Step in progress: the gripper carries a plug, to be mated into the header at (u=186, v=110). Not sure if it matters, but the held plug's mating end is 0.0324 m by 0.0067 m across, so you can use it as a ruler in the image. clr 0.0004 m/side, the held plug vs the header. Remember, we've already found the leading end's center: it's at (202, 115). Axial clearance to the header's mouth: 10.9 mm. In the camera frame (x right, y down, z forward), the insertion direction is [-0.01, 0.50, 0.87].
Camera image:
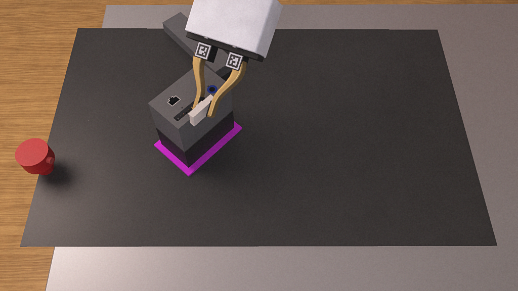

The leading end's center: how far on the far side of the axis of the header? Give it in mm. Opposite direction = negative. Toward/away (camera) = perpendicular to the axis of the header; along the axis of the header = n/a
-18.3
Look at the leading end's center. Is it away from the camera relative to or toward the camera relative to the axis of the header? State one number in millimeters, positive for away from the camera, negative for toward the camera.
-18.3
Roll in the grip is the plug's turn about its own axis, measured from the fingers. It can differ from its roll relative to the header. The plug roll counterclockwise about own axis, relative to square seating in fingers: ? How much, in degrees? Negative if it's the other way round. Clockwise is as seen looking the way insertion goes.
-15
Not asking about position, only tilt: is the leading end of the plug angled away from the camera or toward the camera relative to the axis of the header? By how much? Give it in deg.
away, 4°
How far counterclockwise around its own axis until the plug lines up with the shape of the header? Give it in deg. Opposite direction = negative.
-2
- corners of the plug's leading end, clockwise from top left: (189, 123), (210, 104), (214, 108), (194, 126)
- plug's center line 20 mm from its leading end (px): (201, 106)
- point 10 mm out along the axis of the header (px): (184, 105)
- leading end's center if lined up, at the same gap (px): (184, 105)
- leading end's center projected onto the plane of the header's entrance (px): (203, 121)
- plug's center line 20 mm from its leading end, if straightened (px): (200, 105)
